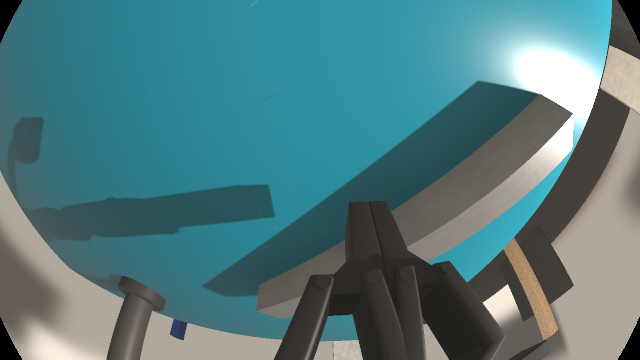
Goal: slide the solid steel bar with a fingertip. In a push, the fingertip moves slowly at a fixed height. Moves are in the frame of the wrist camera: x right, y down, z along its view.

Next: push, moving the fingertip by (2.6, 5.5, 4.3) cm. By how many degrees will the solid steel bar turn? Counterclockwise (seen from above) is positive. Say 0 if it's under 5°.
17
